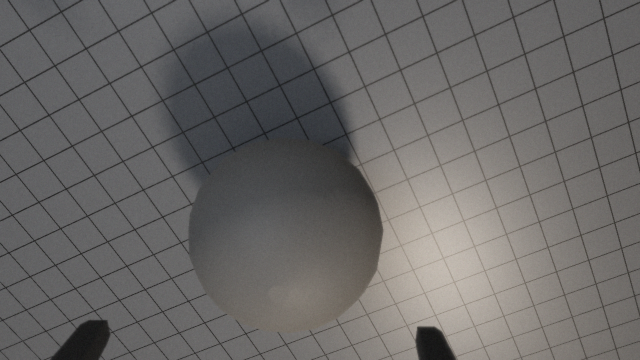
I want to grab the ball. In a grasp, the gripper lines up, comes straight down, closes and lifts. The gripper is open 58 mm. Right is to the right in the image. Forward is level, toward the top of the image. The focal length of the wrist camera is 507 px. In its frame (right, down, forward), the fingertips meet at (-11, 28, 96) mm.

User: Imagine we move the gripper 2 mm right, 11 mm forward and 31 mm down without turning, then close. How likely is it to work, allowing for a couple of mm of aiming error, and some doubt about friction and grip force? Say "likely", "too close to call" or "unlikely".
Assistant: unlikely
